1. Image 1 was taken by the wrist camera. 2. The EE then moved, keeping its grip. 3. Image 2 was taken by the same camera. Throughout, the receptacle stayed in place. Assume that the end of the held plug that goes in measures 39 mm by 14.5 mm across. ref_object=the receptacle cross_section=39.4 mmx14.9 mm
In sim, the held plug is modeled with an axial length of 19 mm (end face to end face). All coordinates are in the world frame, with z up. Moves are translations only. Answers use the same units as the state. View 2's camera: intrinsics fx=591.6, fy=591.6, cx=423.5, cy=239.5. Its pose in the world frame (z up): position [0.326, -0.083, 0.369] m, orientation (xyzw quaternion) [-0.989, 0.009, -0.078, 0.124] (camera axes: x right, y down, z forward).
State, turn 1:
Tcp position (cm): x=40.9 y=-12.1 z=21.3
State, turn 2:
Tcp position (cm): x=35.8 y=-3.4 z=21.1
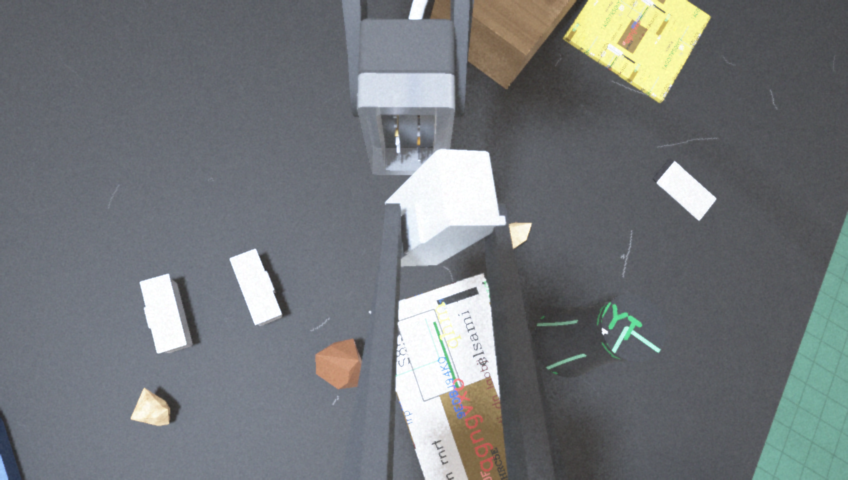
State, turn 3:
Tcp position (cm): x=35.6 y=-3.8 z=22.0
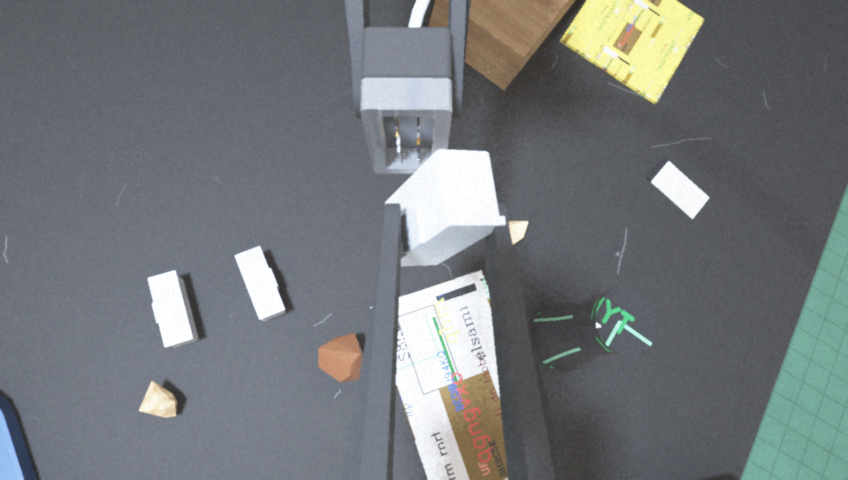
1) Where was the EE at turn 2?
x=35.8 y=-3.4 z=21.1
